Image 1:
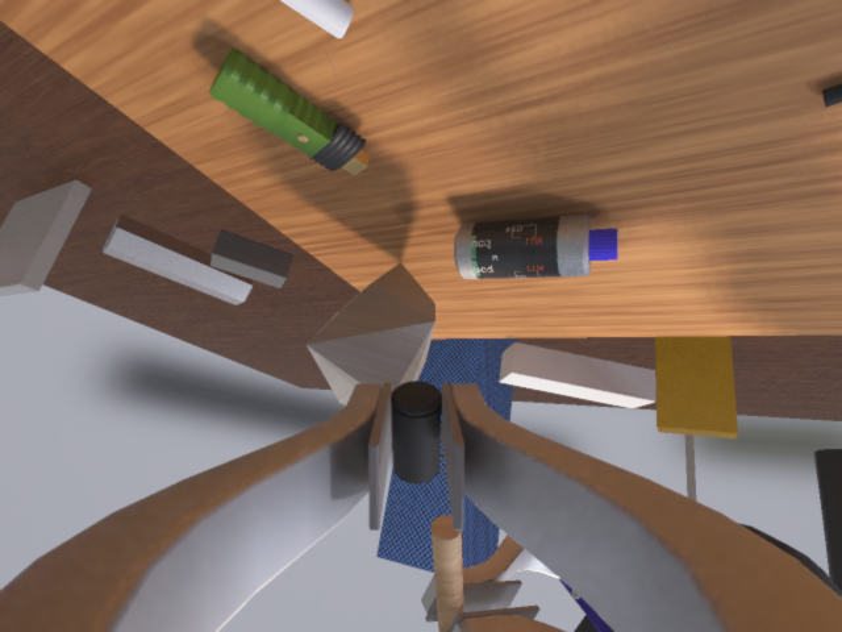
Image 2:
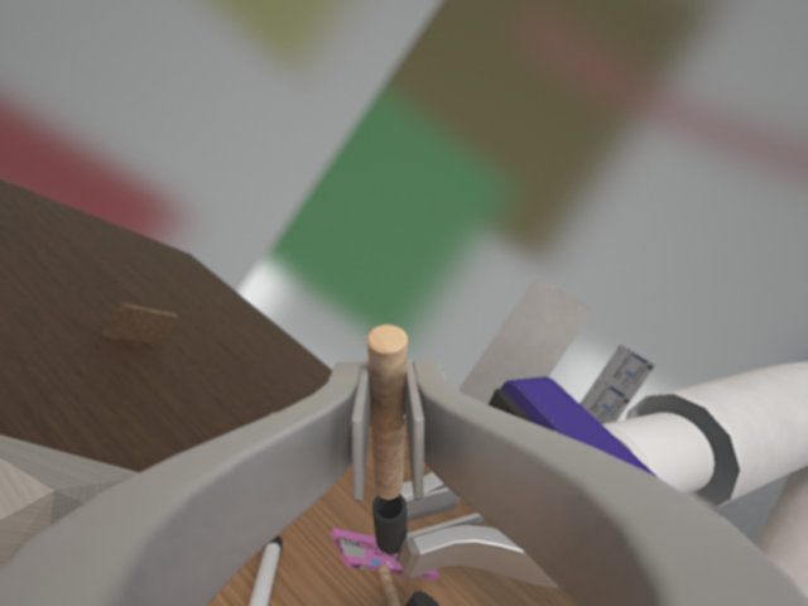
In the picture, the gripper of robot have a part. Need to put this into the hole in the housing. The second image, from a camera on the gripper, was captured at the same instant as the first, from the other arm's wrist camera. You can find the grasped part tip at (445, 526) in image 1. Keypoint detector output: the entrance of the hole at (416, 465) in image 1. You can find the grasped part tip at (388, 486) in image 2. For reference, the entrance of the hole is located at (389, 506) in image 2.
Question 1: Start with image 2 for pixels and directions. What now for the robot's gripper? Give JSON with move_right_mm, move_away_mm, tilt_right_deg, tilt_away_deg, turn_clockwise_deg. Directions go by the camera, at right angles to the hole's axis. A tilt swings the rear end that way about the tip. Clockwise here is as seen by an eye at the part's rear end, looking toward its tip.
{"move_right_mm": -0.1, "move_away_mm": 9.7, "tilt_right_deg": -2, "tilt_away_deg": 3, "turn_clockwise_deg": 0}
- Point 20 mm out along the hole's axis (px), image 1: (416, 516)
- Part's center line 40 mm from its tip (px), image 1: (450, 607)
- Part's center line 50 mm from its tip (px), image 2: (387, 381)
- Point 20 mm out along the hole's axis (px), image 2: (387, 474)
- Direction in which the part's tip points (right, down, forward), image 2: [-0.01, 0.79, 0.62]
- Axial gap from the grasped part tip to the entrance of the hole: 28.2 mm
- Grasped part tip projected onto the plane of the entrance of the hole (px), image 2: (391, 531)
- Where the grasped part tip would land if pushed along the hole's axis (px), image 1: (448, 456)

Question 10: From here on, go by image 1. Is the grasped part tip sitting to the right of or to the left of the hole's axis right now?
Right

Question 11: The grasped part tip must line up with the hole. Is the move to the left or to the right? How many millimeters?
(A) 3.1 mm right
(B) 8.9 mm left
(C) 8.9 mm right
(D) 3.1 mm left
B

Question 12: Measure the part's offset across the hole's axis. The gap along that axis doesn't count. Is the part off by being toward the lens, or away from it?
Away from the lens, 3.7 mm.

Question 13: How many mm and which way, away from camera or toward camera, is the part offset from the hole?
3.7 mm away from the camera.
